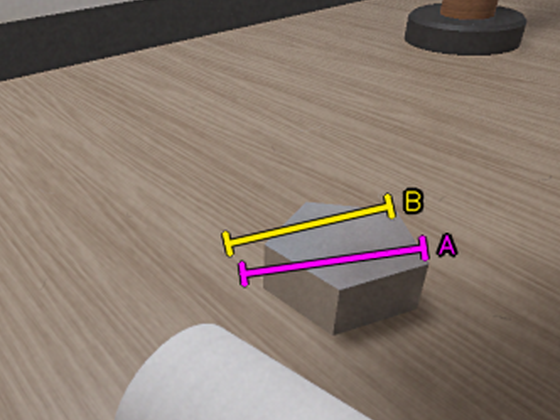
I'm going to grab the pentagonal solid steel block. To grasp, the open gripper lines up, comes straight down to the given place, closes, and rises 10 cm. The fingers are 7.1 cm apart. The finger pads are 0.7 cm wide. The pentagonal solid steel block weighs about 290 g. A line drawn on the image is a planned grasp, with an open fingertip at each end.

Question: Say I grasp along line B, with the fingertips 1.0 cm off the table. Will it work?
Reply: No
